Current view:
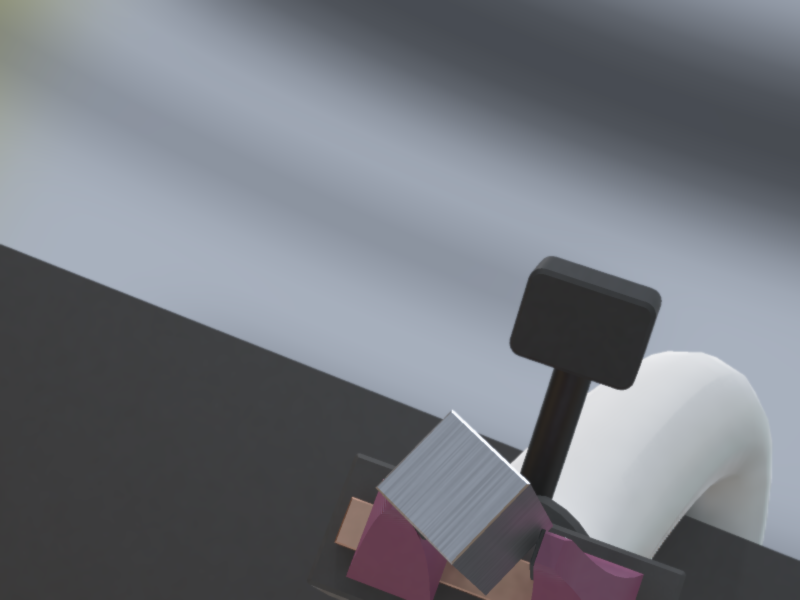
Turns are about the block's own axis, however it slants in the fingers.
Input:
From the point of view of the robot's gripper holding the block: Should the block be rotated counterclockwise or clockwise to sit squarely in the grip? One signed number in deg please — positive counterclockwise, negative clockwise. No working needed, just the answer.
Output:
-25
